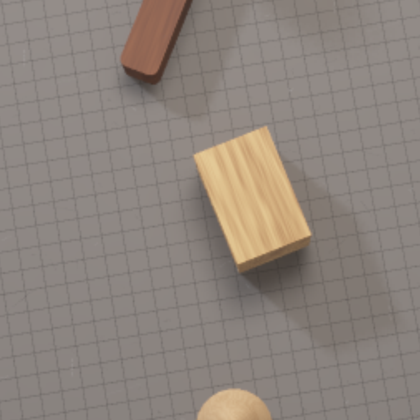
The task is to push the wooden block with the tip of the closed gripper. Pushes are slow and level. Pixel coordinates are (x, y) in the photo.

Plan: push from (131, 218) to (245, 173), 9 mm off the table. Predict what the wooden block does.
It slides, and turns clockwise by about 35° (seen from above).

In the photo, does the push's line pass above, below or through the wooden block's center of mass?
Above it

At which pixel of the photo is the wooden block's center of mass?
(252, 201)

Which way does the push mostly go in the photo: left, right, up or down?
right
